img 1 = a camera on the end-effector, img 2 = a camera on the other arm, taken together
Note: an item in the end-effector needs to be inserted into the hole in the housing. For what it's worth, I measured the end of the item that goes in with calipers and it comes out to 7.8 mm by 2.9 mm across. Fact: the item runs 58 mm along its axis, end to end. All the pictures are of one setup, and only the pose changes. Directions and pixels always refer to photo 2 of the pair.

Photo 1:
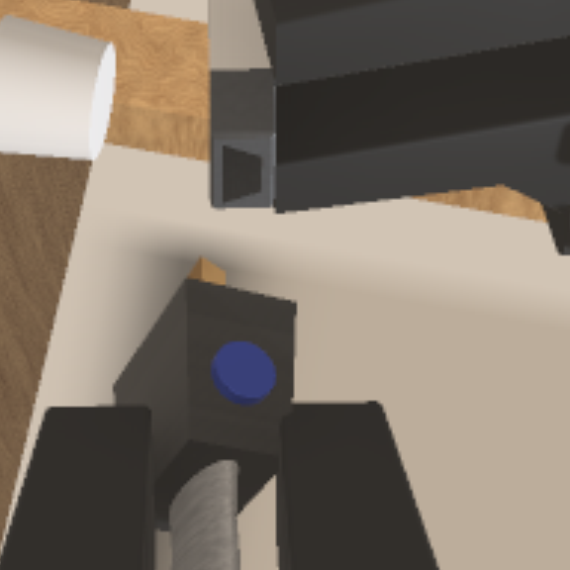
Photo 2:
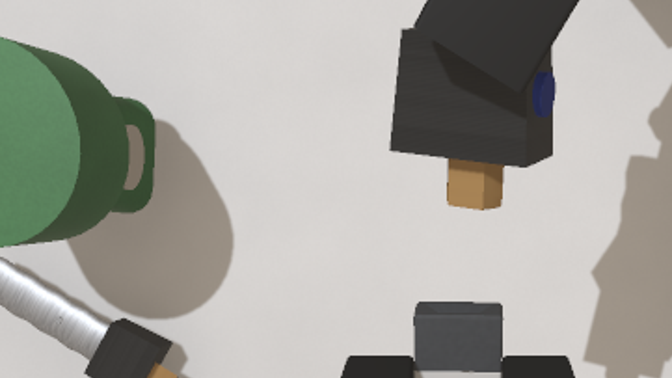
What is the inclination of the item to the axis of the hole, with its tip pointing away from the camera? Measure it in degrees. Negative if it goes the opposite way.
1
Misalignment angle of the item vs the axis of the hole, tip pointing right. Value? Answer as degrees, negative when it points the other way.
-2
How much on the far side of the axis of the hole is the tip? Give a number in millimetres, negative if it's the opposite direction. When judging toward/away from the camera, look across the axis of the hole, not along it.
3.9
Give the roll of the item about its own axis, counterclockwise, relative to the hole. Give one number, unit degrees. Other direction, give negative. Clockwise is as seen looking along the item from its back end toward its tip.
-23
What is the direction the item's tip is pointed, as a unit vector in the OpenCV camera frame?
[-0.04, 0.91, 0.41]

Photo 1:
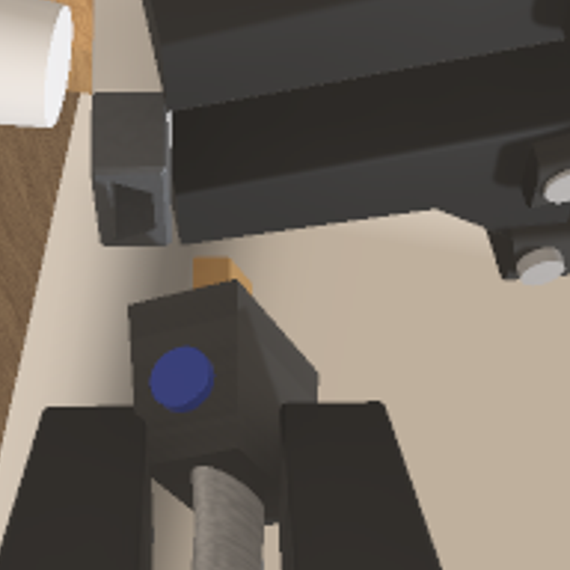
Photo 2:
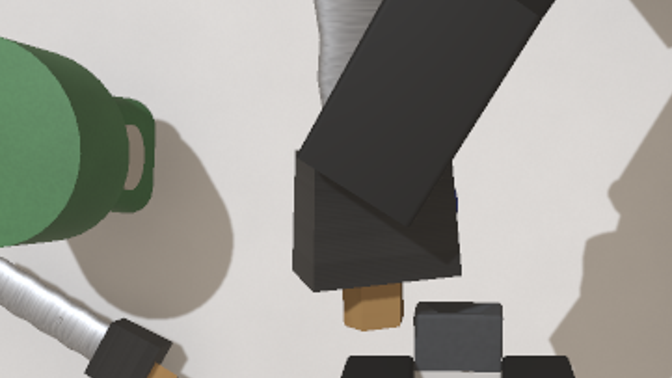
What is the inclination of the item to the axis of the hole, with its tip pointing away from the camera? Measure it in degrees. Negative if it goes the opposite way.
0
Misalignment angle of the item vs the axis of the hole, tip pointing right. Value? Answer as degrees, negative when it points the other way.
0
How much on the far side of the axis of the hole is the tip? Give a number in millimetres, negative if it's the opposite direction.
-7.1
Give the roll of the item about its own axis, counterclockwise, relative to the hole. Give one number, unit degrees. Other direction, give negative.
24
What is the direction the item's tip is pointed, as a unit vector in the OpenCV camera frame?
[0.00, 0.92, 0.39]

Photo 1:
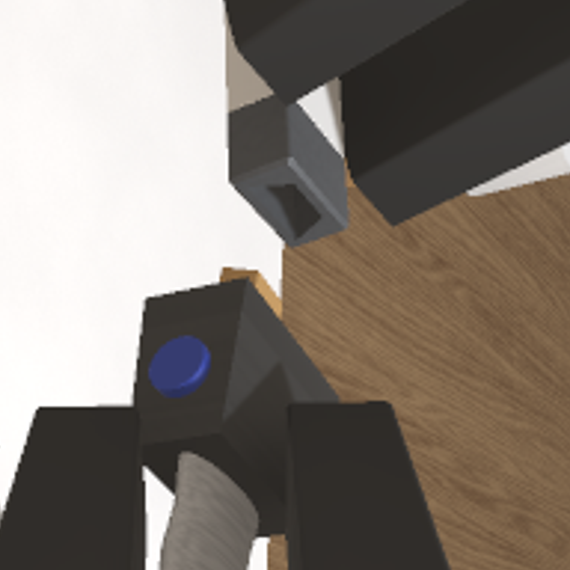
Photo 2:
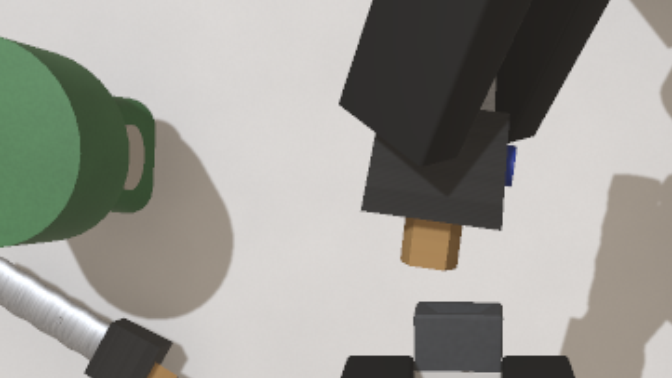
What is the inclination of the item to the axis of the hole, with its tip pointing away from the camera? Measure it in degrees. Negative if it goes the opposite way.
-7
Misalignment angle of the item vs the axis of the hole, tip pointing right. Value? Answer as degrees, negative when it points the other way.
-8
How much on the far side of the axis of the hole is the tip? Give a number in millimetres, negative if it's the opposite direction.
6.1
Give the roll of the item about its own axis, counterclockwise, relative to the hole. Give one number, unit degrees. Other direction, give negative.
-2
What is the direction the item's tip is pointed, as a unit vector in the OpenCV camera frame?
[-0.13, 0.95, 0.28]

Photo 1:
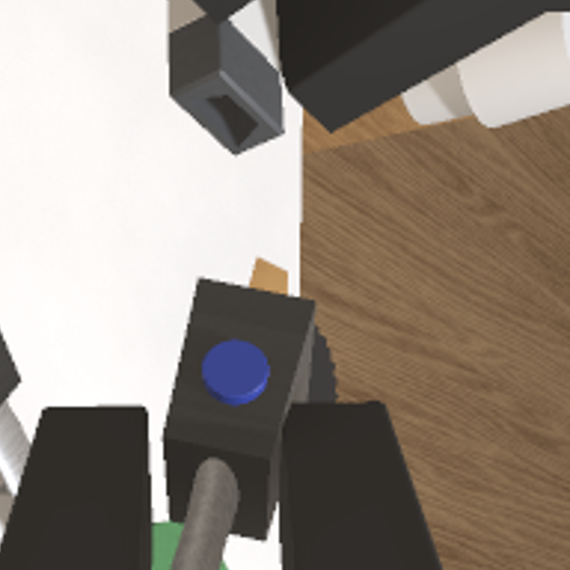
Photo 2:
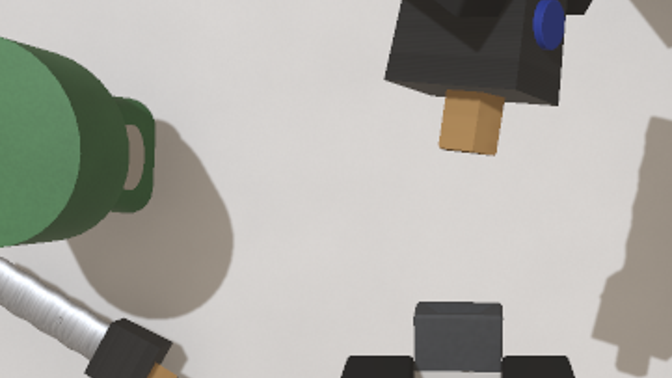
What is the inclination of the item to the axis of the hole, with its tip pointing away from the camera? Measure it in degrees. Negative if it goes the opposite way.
-13
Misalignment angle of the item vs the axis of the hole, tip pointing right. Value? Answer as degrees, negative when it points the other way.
-9
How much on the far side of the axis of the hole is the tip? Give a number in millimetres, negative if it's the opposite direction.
-4.1
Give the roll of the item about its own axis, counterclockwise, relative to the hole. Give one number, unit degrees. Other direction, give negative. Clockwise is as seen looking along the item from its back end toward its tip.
-34
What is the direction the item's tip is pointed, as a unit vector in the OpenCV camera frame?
[-0.15, 0.97, 0.18]

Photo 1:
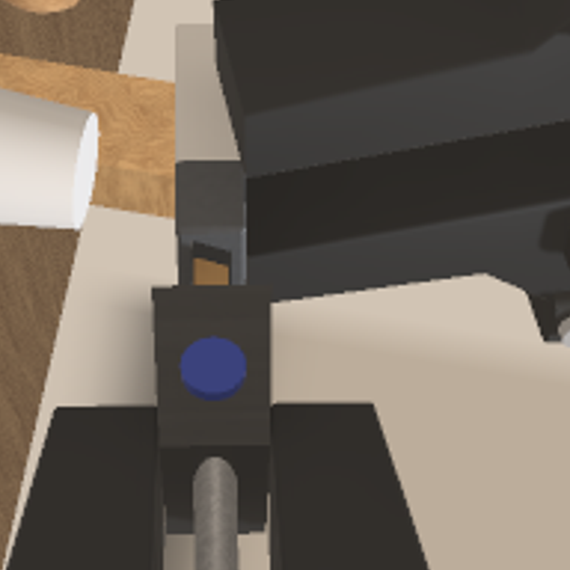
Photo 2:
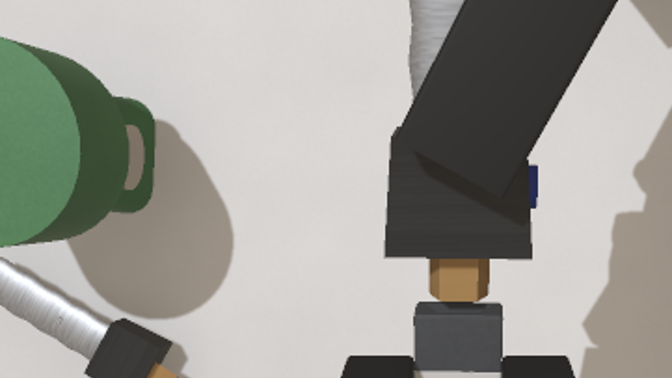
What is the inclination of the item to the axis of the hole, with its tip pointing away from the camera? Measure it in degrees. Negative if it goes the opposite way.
0
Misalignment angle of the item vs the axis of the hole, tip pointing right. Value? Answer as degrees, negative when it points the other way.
0
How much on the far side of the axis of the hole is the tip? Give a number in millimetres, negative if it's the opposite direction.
0.0
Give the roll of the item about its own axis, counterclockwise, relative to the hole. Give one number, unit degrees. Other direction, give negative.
0
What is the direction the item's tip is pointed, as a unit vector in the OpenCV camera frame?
[0.00, 0.92, 0.40]
